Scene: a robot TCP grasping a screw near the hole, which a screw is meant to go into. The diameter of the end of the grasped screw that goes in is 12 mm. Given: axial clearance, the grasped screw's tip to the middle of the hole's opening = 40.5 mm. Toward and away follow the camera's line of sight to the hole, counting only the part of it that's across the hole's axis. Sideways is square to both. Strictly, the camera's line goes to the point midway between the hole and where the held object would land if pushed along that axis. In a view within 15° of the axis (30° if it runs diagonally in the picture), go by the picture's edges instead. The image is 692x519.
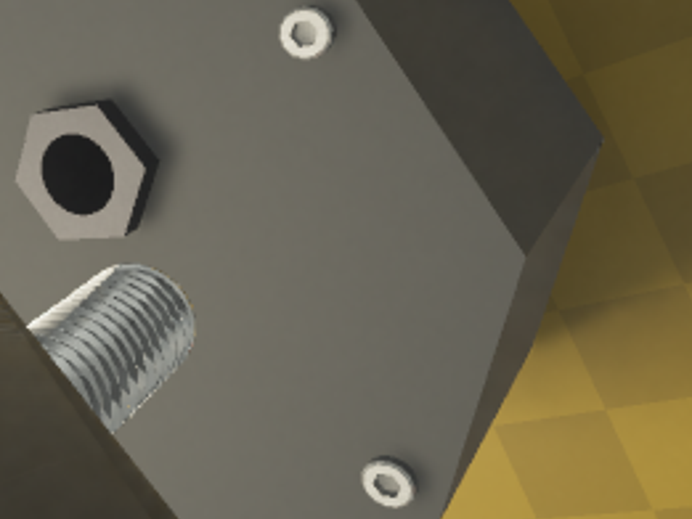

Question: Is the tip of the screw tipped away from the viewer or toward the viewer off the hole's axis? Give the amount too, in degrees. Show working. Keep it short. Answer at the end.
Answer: If it were straight, the screw would be seen about 36° from end-on
It's seen about 30° from end-on
Its rear end leans 36 - 30 = 6° toward the viewer, so its tip points away from the viewer
=> 6° away
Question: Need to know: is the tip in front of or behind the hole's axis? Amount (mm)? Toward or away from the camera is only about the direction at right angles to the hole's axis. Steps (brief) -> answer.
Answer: Tip at (141, 317), hole at (76, 174)
Gap along the axis ≈ 40.5 mm
Pushed straight in, it lands at (289, 208)
Its miss has a component of 162.0 px toward the viewer
Scale that way ≈ 6.29 px/mm
Offset = 162.0 / 6.29 = 25.8 mm
=> 25.8 mm in front
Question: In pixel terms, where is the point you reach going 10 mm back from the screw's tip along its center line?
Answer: (100, 352)
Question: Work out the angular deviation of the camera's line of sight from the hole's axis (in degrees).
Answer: 35
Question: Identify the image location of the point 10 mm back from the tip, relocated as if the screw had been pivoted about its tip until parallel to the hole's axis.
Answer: (91, 354)
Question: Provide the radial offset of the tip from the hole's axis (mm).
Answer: 31.8
